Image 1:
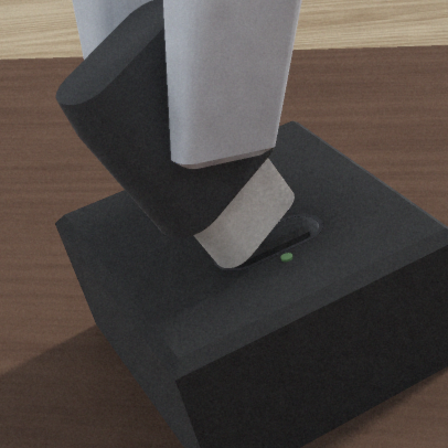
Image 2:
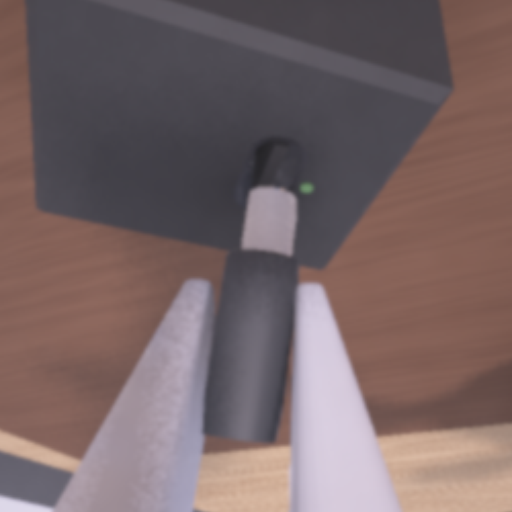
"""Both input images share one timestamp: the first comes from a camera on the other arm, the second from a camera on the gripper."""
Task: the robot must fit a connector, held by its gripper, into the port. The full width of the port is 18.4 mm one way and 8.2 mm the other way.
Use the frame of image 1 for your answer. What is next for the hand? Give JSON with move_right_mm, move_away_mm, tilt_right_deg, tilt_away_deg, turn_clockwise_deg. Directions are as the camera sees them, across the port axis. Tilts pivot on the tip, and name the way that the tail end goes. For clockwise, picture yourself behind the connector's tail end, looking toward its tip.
{"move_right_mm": 1.4, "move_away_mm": 2.2, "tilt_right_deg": 18, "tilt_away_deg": 6, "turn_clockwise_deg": 18}
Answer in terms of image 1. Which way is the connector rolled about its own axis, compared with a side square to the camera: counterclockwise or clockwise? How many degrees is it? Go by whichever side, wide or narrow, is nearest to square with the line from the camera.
23° counterclockwise
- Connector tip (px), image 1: (256, 228)
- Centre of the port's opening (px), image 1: (268, 241)
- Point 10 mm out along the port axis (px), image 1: (255, 192)
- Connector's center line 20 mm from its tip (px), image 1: (190, 143)
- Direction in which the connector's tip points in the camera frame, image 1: [0.38, 0.63, 0.67]
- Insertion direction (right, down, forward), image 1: [0.13, 0.81, 0.57]
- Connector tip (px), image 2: (273, 207)
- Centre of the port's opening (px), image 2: (269, 177)
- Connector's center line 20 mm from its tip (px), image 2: (258, 320)
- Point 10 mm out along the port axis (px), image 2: (266, 223)
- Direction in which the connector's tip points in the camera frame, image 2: [0.13, -0.97, 0.22]
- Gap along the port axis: 4.5 mm
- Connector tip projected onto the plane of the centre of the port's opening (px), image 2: (275, 186)
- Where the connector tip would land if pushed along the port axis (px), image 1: (262, 250)
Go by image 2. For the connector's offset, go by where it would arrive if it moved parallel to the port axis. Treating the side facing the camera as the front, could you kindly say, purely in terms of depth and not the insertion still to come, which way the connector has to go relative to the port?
Toward the front
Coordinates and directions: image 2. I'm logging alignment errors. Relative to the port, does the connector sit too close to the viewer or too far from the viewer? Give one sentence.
It sits too far from the viewer.
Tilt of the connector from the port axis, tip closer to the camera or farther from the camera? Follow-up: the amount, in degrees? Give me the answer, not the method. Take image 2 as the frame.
18° closer
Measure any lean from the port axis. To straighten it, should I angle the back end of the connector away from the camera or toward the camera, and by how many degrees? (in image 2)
Toward the camera, 18 degrees
